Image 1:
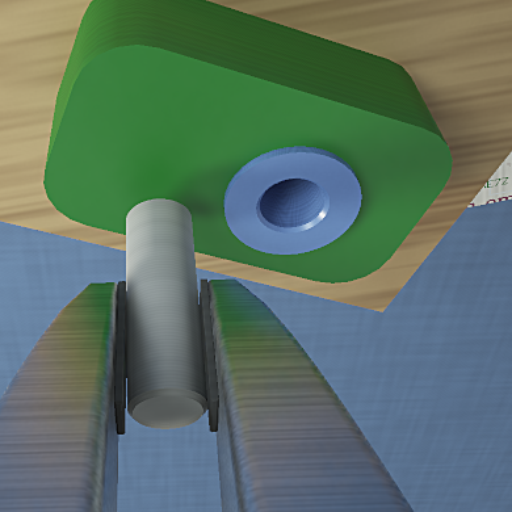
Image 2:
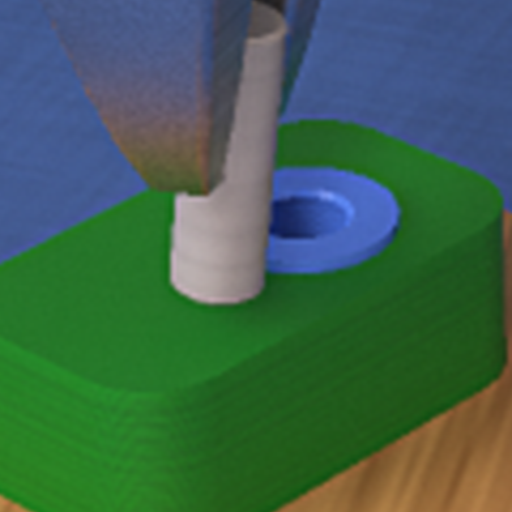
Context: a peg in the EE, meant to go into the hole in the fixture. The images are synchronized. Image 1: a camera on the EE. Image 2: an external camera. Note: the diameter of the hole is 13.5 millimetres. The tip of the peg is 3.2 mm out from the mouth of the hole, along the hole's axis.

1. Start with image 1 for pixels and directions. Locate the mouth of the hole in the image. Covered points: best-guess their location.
(292,206)
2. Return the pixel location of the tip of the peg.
(158,217)
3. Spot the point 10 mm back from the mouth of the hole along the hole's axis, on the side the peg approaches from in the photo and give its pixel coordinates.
(301,240)
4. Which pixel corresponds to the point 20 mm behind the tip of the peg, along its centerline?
(162,300)
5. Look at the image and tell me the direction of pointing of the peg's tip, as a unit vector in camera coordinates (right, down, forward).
[-0.04, -0.70, 0.71]
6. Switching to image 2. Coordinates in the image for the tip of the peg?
(216,282)
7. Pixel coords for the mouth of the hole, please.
(301,213)
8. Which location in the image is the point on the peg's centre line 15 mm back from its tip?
(224,189)
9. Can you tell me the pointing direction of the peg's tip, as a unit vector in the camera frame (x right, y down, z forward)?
[-0.07, 0.93, 0.36]
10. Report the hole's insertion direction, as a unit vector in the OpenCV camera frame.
[0.04, 0.95, 0.32]
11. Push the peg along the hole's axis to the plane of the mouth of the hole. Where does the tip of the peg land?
(217,303)
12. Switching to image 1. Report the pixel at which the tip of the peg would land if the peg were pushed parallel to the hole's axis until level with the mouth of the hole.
(158,207)
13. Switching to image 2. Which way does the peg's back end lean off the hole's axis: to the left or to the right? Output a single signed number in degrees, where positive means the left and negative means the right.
-7
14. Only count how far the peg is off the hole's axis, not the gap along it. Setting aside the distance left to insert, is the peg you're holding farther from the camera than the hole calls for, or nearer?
Nearer
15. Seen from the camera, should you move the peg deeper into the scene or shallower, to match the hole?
Deeper
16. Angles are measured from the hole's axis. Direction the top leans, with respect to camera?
Toward the camera.
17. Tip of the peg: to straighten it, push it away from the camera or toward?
Toward
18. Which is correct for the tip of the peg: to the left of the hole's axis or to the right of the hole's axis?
Left
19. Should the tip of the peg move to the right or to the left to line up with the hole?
Right
